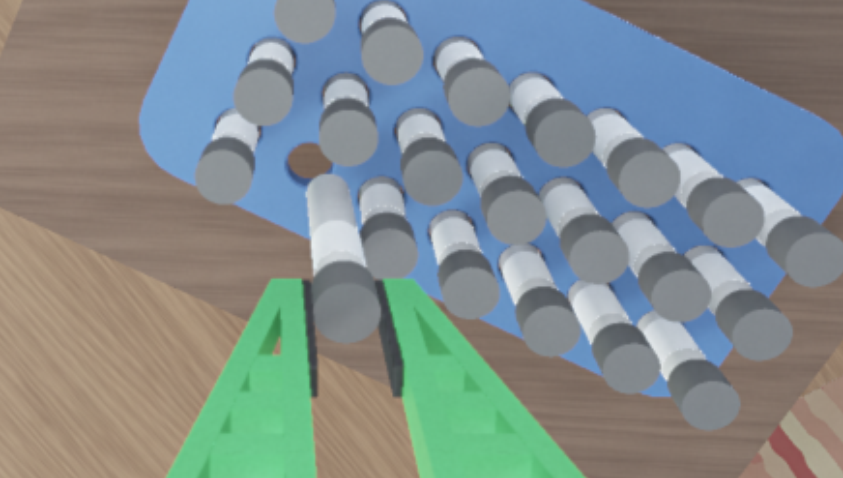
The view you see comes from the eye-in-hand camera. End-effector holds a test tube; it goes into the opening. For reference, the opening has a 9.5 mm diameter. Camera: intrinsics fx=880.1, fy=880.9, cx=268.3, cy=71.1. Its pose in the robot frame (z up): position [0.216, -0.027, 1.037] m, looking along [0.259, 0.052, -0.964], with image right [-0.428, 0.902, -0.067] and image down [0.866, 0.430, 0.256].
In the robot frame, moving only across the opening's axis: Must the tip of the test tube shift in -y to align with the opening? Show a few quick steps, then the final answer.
Move right ≈ -3.8 mm, along [-0.41, 0.91, 0.00]
Move away from the camera ≈ -3.6 mm, along [0.91, 0.41, 0.00]
y: -3.8 × 0.91 + -3.6 × 0.41 = -4.9 mm
So: yes

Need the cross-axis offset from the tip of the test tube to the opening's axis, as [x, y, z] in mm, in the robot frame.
[-1.7, -4.9, 0.0]

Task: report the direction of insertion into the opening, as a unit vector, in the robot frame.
[0.00, 0.00, -1.00]

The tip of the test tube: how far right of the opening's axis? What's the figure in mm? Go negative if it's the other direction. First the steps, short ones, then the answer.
Tip at (327, 191), opening at (309, 165)
Gap along the axis ≈ 4.8 mm
Pushed straight in, it lands at (327, 182)
Its miss has a component of 18.6 px right
Scale that way ≈ 4.93 px/mm
Offset = 18.6 / 4.93 = 3.8 mm
So: 3.8

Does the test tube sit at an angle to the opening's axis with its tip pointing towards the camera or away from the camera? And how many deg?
towards, 1 degree

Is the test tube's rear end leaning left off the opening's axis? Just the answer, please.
no

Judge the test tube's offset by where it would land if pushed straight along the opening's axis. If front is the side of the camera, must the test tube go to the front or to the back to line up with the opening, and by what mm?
To the front, 3.6 mm.

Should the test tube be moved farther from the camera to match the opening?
No

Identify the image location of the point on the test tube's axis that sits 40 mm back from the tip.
(344, 297)

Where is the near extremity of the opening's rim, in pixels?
(310, 143)

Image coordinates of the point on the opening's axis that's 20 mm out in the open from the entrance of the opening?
(307, 205)

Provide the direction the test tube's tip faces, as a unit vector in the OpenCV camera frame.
[0.00, -0.28, 0.96]

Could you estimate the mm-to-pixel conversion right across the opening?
4.9

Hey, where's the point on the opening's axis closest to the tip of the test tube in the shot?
(309, 174)
